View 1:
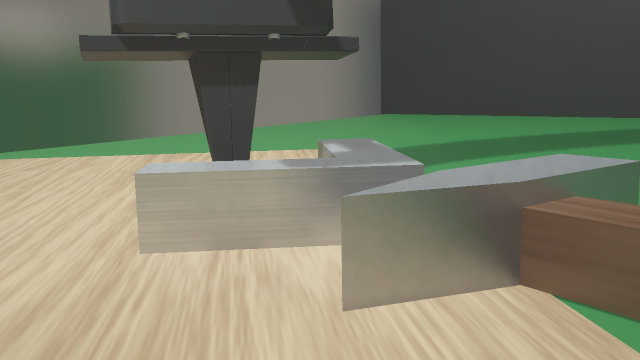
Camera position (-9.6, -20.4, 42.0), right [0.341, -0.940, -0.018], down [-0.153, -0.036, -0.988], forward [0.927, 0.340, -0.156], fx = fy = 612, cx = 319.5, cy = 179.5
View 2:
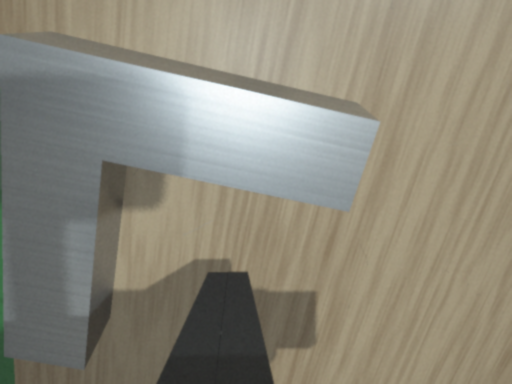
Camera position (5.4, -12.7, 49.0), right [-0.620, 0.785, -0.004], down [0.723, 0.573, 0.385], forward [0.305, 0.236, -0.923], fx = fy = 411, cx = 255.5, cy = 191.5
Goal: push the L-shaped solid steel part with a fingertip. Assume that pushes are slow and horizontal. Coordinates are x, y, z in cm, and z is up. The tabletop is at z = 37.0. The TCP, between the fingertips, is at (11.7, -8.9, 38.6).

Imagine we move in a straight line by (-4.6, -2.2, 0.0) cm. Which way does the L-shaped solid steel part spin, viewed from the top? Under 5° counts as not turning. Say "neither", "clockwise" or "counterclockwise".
counterclockwise

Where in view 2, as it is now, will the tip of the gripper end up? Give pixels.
(266, 118)

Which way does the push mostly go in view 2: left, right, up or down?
up

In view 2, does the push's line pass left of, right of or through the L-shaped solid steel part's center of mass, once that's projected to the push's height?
Right of it
